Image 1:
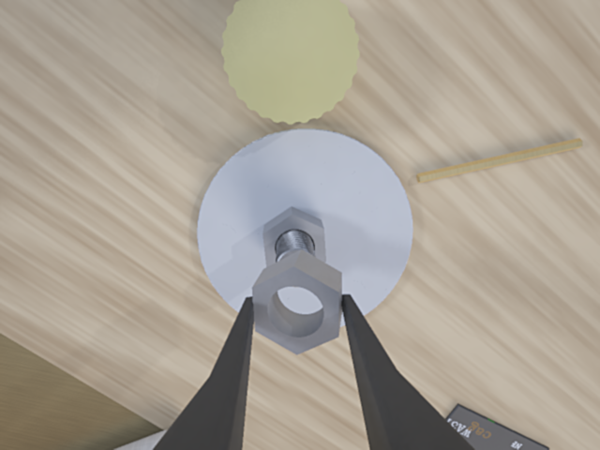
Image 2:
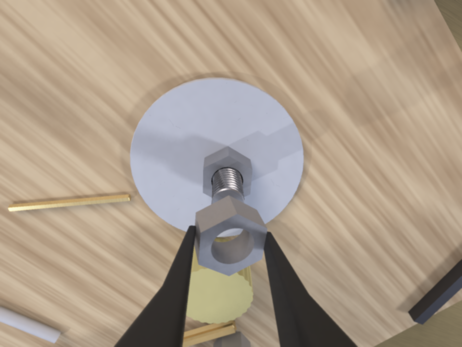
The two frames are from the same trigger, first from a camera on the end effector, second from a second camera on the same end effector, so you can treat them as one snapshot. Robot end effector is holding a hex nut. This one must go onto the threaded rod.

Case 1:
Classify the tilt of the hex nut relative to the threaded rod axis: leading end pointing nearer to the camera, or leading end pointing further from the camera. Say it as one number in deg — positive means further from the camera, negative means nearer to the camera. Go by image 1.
0

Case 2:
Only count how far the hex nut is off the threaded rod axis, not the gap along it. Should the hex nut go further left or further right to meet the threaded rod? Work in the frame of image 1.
left
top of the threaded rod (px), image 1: (296, 268)
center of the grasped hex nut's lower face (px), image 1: (302, 291)
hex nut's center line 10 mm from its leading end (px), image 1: (297, 306)
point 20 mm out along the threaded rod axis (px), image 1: (298, 293)
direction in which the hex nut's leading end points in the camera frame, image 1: [0.17, -0.31, 0.94]
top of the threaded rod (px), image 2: (228, 203)
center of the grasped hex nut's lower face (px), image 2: (225, 225)
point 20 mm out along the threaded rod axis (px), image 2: (228, 228)
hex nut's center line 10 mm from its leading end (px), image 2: (230, 240)
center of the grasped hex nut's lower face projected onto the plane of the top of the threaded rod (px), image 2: (224, 202)
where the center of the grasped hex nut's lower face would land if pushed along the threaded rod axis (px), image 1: (300, 268)

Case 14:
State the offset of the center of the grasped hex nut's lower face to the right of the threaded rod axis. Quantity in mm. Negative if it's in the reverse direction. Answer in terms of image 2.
-1.5

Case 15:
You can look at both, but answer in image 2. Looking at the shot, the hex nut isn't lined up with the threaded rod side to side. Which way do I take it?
Right
